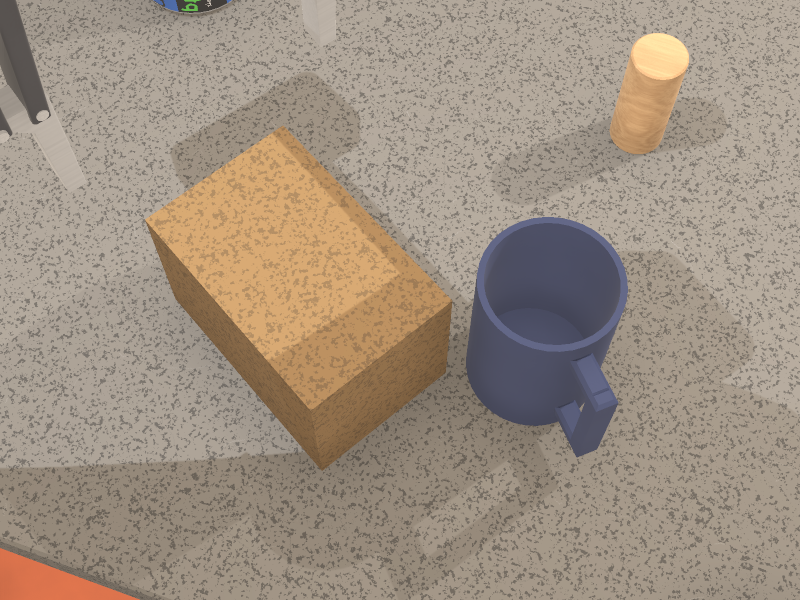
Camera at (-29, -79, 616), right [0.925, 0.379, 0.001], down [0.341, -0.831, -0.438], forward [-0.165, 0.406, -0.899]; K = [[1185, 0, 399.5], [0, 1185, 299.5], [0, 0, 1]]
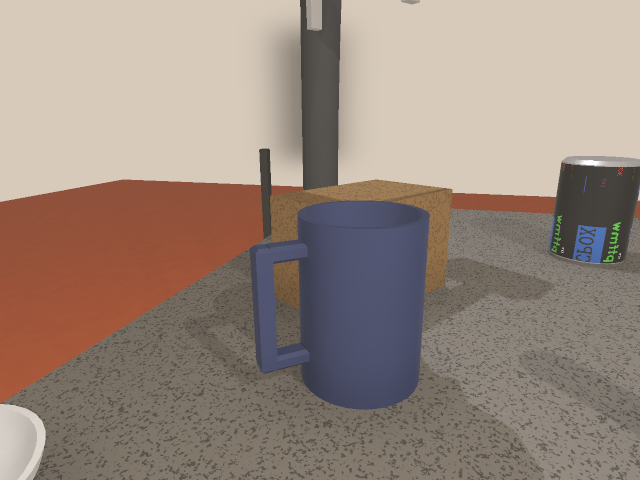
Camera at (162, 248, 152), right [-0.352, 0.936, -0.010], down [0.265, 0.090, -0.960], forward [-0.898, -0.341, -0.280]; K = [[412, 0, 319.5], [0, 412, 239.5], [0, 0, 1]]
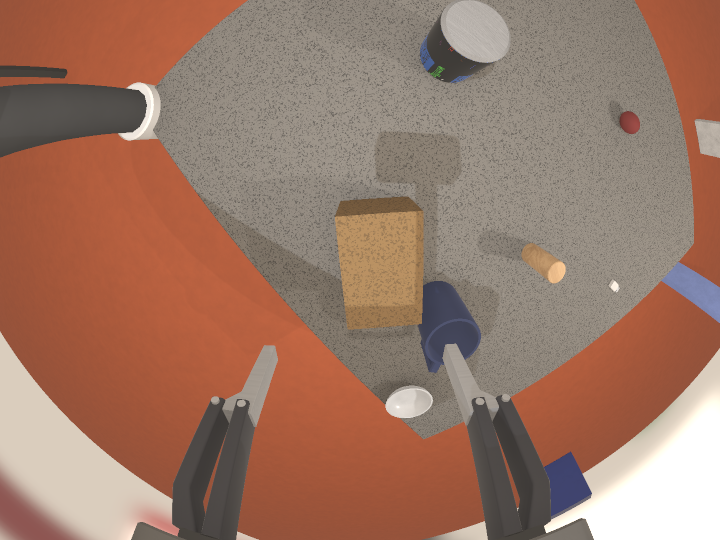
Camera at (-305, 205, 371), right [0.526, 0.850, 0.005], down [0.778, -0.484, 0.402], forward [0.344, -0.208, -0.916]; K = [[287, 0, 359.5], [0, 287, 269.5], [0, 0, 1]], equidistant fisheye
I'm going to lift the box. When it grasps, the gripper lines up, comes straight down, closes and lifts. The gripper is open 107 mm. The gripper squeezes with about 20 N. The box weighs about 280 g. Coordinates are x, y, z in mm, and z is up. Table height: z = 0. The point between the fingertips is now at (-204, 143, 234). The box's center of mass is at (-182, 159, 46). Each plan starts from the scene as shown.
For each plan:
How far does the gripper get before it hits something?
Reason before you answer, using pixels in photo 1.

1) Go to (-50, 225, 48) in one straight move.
Path of the gripper's tip: (199, 102) to (577, 279)
Height above the table: 234 mm to 48 mm
After 195 mm, a finger hits the box at (404, 302).
Answer: About 195 mm

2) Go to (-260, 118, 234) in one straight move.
Path of the gripper's tip: (199, 102) to (42, 108)
Height above the table: 234 mm to 234 mm
Nothing is in the way.
Answer: All the way

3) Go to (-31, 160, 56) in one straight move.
Path of the gripper's tip: (199, 102) to (573, 390)
Height above the table: 234 mm to 56 mm
After 198 mm, a finger hits the mug at (618, 275).
Answer: About 198 mm

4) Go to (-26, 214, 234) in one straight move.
Path of the gripper's tip: (199, 102) to (690, 107)
Height above the table: 234 mm to 234 mm
Nothing is in the way.
Answer: All the way

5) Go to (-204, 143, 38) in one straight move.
Path of the gripper's tip: (199, 102) to (254, 316)
Height above the table: 234 mm to 38 mm
After 142 mm, a finger hits the box at (348, 216).
Answer: About 142 mm
